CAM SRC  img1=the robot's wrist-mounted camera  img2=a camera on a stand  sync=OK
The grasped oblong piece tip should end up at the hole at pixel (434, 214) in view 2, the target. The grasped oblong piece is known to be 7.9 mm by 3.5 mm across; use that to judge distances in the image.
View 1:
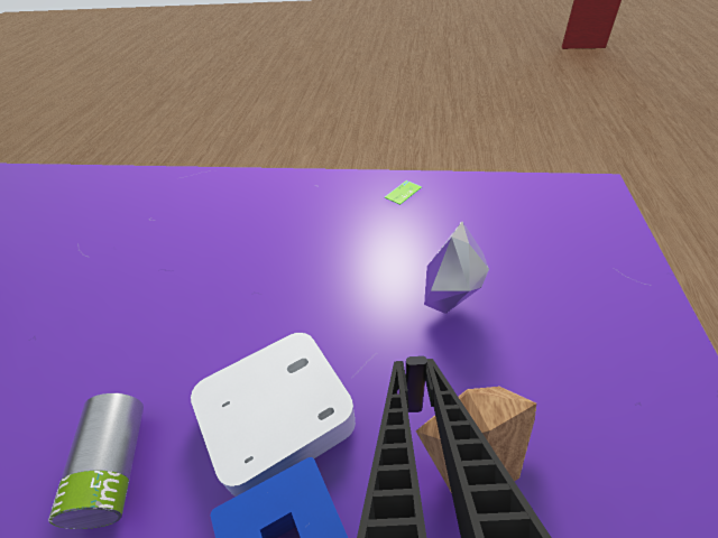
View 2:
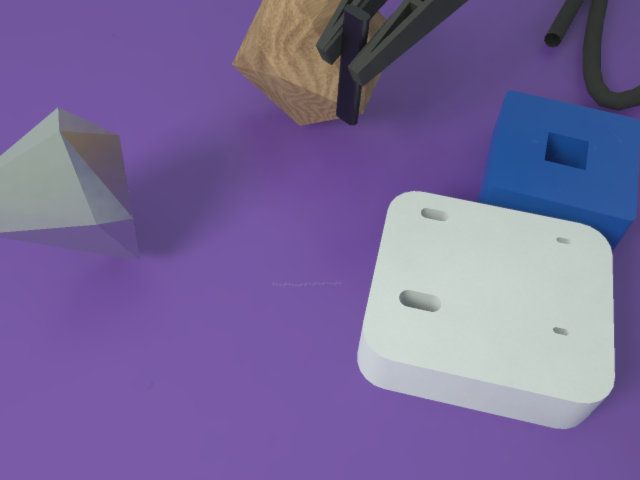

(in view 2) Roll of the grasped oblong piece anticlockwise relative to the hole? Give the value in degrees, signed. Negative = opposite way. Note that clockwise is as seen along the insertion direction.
-30
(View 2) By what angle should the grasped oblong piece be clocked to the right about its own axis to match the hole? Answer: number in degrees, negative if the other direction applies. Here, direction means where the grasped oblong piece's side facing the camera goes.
30
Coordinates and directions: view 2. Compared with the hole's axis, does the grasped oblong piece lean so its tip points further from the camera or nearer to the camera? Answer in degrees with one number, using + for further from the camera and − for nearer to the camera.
0
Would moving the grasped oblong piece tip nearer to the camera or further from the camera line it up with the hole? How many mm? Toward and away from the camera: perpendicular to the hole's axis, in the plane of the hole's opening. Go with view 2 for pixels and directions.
24.1 mm nearer
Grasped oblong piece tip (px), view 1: (413, 408)
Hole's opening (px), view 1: (326, 413)
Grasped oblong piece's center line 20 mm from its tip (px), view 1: (414, 385)
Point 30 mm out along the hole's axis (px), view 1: (317, 380)
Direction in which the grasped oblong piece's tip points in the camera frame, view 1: [0.06, 0.70, 0.71]
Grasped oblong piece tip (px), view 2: (346, 117)
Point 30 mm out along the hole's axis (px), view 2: (454, 144)
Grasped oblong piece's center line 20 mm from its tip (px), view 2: (351, 67)
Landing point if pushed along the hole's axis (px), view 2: (344, 138)
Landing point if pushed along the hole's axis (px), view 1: (412, 417)
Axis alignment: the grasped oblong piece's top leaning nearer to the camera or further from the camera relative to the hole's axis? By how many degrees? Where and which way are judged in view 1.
0 degrees
